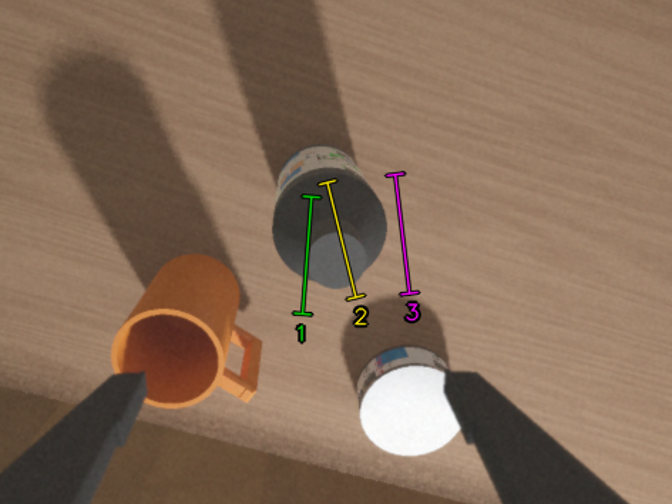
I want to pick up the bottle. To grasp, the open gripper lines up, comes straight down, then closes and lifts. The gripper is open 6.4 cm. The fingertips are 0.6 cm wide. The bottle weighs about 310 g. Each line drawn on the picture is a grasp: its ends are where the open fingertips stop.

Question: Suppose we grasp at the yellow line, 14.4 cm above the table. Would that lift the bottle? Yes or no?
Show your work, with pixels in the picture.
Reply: Open fingertips: (327, 182) and (355, 297)
Way in: clear.
The fingers overlap it by 2.6 cm from their tips.
Width at the pads: 2.7 cm
Once gripped, the pads press on it about 10° from head-on.
Weight: about 310 g
Center of mass: (324, 208), 0.5 cm horizontally from the middle of where it's gripped
The pads can hold that.
Answer: Yes
